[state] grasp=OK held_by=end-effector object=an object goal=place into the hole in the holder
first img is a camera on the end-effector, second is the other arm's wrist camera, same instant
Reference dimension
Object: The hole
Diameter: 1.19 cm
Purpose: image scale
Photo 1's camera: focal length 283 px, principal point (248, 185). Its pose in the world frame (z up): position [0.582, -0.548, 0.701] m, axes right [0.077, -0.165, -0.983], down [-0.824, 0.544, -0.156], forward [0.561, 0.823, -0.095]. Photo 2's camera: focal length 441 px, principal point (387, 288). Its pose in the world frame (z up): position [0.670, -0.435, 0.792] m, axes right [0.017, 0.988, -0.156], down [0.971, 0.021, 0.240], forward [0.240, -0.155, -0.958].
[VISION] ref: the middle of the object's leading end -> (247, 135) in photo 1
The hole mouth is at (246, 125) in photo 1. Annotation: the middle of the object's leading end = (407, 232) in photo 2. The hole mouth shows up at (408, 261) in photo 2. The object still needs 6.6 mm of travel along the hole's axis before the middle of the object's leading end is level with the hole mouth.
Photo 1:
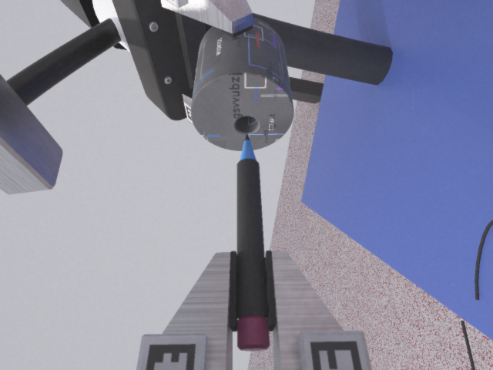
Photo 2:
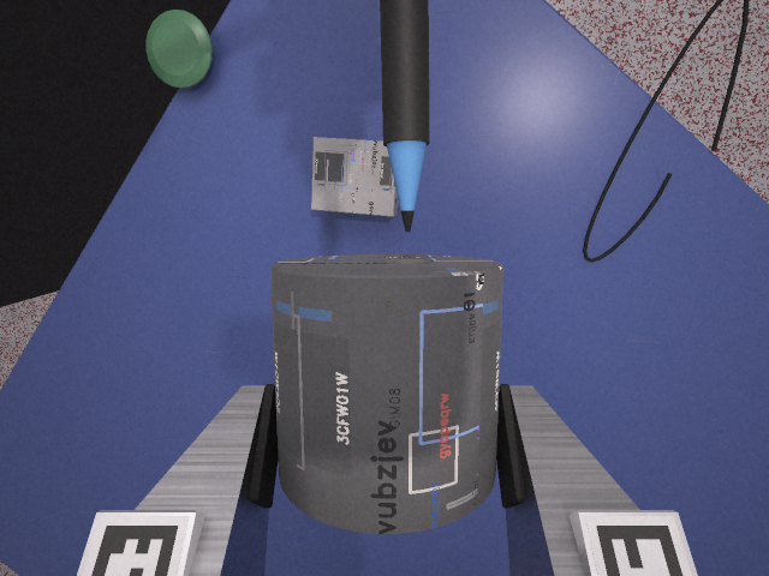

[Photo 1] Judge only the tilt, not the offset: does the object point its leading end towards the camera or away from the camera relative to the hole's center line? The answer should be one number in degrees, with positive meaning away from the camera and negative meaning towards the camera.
1

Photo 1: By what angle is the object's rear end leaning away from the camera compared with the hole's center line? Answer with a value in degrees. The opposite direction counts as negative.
-1

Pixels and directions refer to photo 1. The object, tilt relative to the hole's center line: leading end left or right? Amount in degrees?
0 deg

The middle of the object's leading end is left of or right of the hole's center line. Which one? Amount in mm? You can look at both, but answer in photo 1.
0.0 mm

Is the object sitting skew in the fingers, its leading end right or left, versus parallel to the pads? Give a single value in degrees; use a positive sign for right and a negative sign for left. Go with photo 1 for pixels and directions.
-1

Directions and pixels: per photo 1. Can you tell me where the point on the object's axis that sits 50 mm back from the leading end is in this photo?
(249, 225)

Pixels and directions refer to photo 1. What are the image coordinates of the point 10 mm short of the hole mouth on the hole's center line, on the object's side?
(247, 140)

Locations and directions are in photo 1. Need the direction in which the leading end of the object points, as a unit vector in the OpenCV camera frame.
[-0.02, -0.82, 0.57]

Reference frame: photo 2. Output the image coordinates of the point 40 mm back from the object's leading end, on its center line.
(404, 45)

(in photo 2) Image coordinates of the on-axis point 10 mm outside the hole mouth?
(408, 217)

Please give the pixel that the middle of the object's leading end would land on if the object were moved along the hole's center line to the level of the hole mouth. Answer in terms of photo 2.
(407, 261)

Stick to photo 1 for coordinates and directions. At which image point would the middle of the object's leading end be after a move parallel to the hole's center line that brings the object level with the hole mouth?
(247, 125)
